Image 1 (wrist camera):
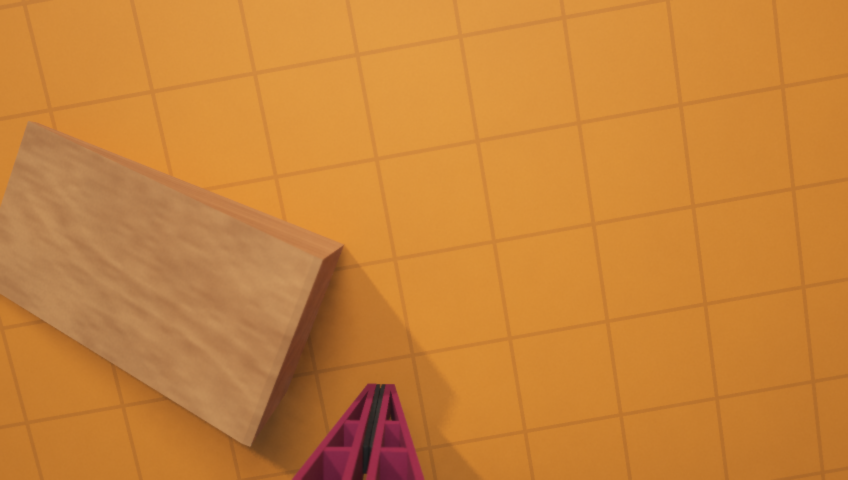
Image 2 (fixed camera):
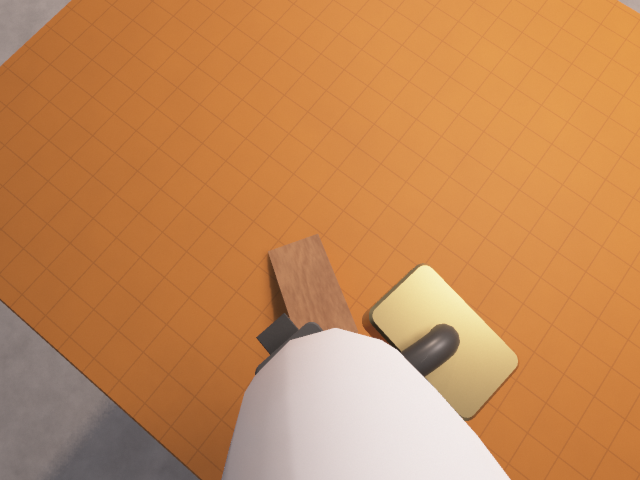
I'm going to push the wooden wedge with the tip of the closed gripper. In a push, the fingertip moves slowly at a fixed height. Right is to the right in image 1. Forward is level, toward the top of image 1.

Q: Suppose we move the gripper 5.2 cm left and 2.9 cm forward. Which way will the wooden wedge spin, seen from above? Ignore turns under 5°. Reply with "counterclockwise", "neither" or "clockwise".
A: clockwise
